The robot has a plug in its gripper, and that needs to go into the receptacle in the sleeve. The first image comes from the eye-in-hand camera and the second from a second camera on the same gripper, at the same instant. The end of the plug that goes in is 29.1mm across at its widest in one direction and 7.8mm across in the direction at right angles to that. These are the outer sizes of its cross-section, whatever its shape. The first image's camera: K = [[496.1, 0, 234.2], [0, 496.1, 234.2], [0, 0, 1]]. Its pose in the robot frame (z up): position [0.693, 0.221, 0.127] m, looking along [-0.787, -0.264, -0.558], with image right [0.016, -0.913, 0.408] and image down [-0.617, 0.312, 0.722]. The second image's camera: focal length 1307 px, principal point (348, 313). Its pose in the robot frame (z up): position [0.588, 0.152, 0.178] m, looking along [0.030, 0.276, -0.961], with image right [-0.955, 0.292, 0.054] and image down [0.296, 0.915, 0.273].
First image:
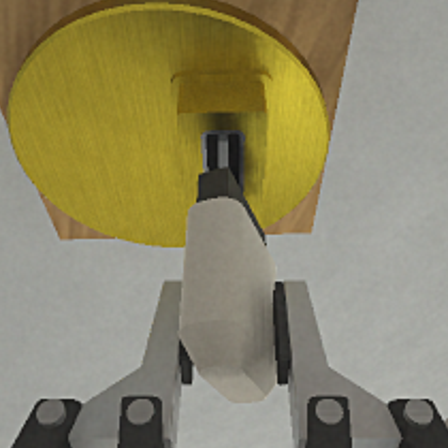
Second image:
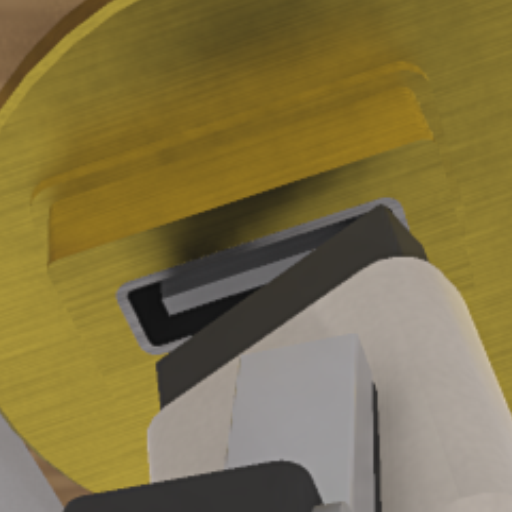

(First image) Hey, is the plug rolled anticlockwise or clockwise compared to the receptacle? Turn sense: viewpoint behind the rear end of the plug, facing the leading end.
Anticlockwise
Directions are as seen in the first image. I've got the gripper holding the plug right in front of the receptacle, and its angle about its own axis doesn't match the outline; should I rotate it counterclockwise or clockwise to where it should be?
Rotate it 20.6° clockwise.
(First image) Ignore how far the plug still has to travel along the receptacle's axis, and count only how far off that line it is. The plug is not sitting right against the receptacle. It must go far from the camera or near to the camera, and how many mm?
Near to the camera, by 1.7 mm.
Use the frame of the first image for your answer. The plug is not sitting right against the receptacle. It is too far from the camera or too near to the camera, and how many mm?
Too far from the camera, by 1.7 mm.
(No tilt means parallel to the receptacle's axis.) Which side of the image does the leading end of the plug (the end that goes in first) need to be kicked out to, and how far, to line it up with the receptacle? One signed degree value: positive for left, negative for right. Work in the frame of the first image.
1.9°
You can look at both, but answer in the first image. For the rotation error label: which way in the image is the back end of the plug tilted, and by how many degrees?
Left, 1.9°
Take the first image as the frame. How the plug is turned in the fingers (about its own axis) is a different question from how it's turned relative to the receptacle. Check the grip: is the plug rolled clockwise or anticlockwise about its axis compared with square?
Anticlockwise
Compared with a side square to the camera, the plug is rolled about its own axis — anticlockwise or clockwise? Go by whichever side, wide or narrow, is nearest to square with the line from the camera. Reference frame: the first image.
Anticlockwise
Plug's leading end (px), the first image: (234, 207)
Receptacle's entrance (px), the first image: (223, 177)
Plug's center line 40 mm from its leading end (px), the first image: (234, 356)
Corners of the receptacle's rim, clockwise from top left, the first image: (205, 134), (240, 133), (239, 213), (210, 214)
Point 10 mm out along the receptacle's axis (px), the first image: (224, 206)
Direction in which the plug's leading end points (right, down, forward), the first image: [0.00, -0.80, 0.61]
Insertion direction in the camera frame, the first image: [-0.03, -0.79, 0.61]
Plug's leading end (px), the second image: (287, 306)
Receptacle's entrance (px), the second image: (268, 278)
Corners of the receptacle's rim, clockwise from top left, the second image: (124, 292), (390, 204), (409, 264), (152, 348)
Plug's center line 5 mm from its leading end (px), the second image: (295, 337)
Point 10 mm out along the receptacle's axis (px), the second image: (280, 334)
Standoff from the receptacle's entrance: 9.1 mm
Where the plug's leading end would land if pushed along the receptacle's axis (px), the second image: (276, 255)
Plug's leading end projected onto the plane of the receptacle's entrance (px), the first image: (233, 181)
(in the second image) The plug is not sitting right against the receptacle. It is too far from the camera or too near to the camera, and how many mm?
Too near to the camera, by 2.7 mm.
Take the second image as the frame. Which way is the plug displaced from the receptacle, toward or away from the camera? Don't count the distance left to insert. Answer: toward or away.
toward
